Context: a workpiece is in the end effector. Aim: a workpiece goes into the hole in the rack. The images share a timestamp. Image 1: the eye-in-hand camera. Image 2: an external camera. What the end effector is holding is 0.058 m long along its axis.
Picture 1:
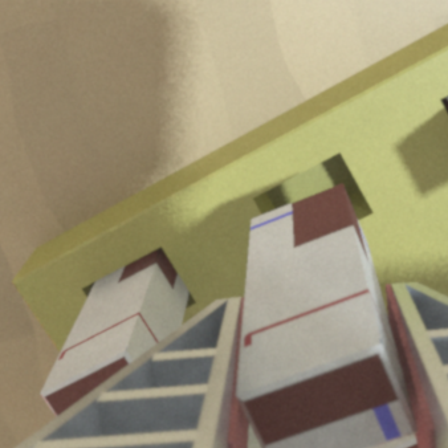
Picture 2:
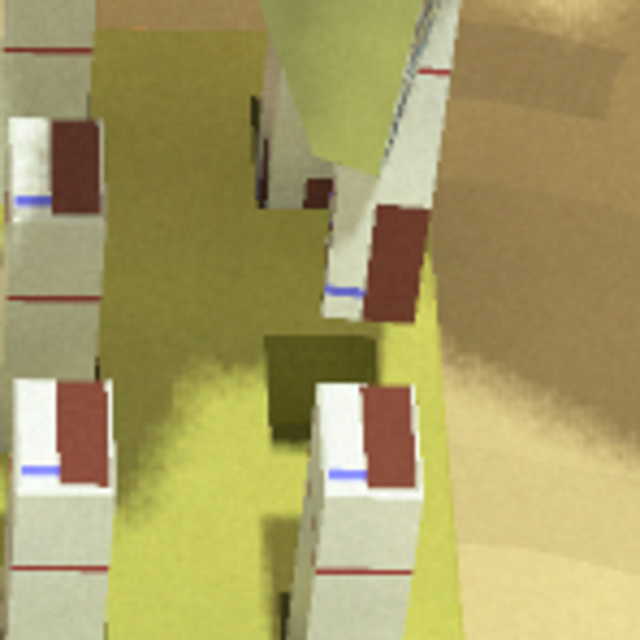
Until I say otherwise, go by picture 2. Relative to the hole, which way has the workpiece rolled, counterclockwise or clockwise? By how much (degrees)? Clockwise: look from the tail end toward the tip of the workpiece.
clockwise, 6°
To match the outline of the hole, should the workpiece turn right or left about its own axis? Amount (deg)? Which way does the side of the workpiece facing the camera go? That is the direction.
right, 6°
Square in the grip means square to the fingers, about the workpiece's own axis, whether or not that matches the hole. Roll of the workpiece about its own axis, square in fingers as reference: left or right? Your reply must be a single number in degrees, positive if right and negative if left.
+17
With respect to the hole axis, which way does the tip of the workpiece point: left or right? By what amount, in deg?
0°
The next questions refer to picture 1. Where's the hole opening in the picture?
(313, 205)
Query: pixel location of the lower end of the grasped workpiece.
(309, 229)
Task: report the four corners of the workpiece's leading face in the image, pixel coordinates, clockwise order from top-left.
(256, 219), (340, 186), (362, 239), (278, 270)
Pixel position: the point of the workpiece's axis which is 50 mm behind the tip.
(323, 377)
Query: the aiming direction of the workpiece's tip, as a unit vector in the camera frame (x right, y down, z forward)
[0.07, -0.29, 0.95]
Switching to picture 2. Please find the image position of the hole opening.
(323, 395)
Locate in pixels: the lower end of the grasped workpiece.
(371, 272)
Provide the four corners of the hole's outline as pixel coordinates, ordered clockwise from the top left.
(263, 334), (374, 336), (383, 456), (270, 455)
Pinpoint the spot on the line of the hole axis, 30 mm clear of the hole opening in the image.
(343, 233)
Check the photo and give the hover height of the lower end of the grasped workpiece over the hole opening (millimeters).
23.5 mm
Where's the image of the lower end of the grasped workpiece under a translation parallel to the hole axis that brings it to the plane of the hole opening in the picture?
(354, 397)
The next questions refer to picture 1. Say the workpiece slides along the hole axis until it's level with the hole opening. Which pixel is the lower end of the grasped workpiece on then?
(305, 188)
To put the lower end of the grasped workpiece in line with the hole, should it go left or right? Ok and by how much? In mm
right, 1.1 mm
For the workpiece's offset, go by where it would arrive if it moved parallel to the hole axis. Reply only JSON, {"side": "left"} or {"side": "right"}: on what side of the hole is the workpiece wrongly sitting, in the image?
{"side": "left"}
